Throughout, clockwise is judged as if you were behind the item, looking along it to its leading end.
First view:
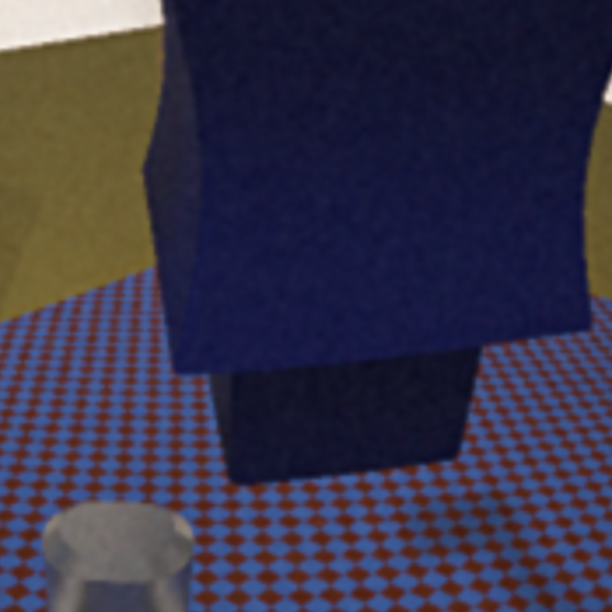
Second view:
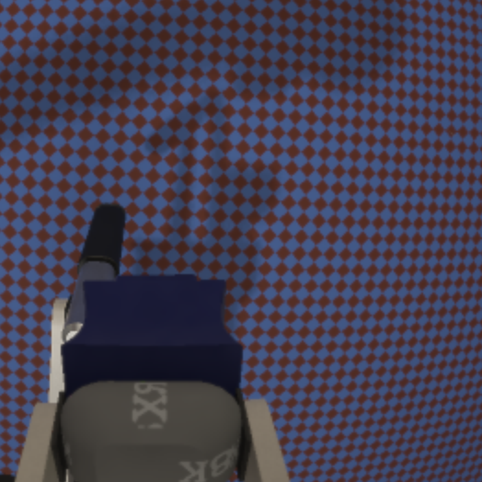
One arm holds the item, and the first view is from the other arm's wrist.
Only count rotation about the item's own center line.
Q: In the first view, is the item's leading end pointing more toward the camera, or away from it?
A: away
